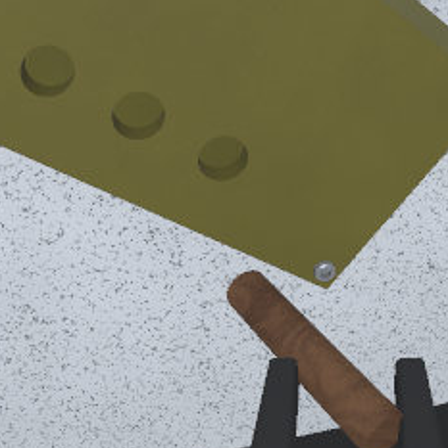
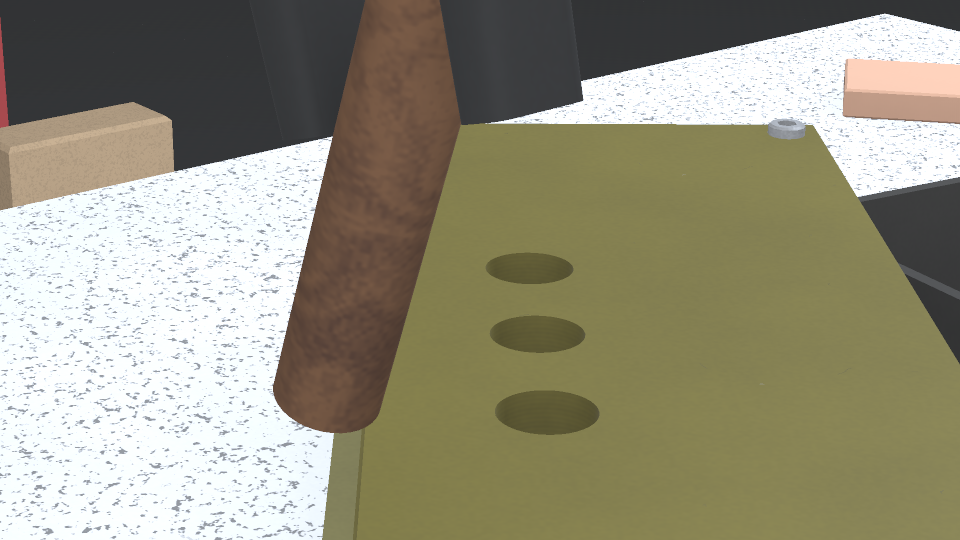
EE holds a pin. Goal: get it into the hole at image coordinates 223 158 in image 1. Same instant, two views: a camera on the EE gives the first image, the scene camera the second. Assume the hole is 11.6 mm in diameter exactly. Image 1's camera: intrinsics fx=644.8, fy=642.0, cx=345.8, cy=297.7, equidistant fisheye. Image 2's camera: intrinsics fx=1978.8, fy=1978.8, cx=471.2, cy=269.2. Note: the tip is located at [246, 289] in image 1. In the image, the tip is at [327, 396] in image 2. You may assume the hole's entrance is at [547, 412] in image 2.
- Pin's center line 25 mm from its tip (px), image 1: [302, 349]
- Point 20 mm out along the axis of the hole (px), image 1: [235, 205]
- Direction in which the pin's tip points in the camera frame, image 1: [-0.59, -0.53, 0.60]
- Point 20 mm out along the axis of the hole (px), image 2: [551, 242]
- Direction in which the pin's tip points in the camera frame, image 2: [-0.24, 0.79, 0.57]
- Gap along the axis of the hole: 11 mm
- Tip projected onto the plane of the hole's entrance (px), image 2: [329, 496]
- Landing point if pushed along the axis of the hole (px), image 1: [239, 262]
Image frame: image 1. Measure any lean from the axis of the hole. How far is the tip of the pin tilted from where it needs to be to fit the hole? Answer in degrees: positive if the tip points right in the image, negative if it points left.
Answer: -20°
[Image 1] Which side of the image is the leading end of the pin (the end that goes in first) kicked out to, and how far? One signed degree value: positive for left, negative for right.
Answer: 20°
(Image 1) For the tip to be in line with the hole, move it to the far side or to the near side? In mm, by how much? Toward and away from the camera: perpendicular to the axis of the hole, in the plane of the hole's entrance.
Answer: 30 mm to the near side
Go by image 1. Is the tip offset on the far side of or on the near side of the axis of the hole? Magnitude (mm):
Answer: 30 mm to the far side
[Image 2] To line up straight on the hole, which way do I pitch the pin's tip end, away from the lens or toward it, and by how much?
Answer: Toward the lens, 15°
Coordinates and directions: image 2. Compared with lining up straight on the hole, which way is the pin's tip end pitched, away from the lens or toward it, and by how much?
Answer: Away from the lens, 15°
